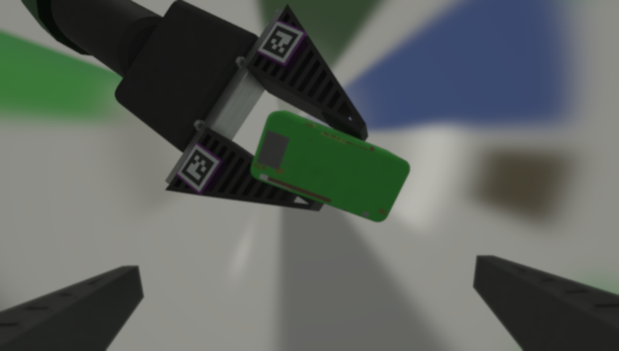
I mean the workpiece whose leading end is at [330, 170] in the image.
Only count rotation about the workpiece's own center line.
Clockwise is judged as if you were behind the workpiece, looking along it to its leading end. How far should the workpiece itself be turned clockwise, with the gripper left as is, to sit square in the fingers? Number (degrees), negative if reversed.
-13
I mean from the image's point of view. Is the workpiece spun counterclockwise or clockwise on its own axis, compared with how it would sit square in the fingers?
counterclockwise
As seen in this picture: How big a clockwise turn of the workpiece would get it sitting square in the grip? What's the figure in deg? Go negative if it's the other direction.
13
